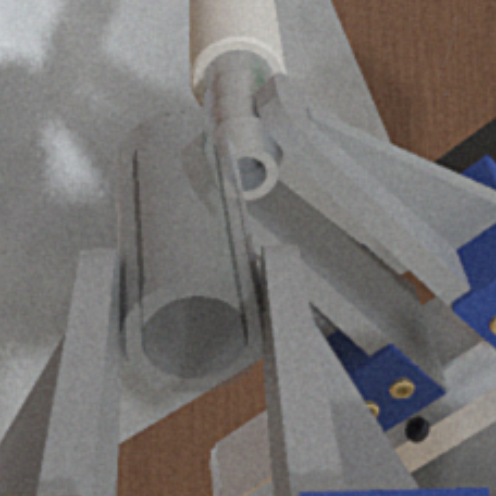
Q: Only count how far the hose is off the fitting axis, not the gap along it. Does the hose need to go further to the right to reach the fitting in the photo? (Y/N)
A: Y
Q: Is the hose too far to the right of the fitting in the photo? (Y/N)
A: N
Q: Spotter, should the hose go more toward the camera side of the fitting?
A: No
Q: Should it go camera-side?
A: No.
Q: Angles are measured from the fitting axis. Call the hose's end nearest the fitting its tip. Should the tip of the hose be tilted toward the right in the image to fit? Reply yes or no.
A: yes
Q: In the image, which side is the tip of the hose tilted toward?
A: Left
